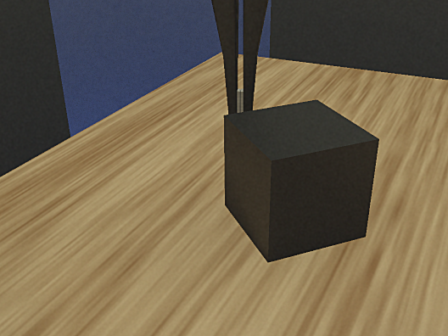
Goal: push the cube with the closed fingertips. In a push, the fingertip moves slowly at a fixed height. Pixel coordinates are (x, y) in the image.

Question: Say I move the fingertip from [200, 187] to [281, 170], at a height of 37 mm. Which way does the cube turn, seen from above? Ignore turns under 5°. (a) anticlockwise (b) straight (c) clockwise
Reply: b
